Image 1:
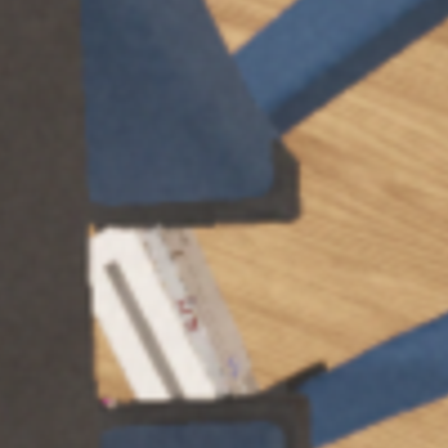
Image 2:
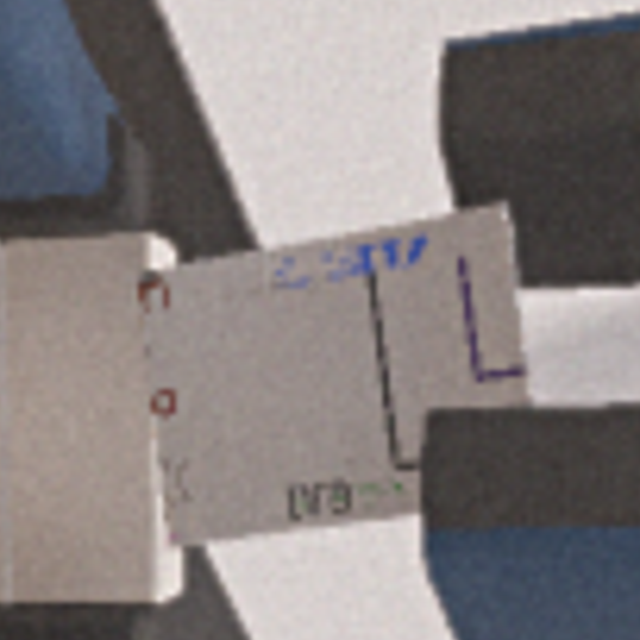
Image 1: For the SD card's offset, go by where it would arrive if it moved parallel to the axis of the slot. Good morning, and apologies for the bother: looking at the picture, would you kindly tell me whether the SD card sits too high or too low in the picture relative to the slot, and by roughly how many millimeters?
Too high, by 3.5 mm

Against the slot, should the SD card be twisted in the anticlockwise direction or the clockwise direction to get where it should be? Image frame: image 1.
anticlockwise

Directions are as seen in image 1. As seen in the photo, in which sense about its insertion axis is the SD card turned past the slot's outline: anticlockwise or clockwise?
clockwise

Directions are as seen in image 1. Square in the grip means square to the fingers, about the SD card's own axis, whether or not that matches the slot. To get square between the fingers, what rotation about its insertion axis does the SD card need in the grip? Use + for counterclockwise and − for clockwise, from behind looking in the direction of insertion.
-21°

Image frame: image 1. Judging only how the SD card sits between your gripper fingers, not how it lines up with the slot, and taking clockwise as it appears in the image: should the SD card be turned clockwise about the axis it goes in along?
Yes

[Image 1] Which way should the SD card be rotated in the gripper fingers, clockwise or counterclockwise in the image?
Clockwise

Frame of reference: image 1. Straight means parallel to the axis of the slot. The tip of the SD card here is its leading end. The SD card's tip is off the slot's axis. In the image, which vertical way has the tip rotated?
Up

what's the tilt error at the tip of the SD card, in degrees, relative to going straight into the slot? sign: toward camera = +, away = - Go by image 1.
-10°

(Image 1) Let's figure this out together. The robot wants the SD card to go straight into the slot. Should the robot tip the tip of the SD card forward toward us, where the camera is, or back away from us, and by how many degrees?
Forward toward us, 10 degrees.

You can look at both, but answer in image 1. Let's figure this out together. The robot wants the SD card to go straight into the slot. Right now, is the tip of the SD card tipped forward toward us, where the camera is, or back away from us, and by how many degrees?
Back away from us, 10 degrees.

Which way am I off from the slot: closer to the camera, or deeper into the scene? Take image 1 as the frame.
Closer to the camera.

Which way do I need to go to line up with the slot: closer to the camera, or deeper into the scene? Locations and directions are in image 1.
Deeper into the scene.
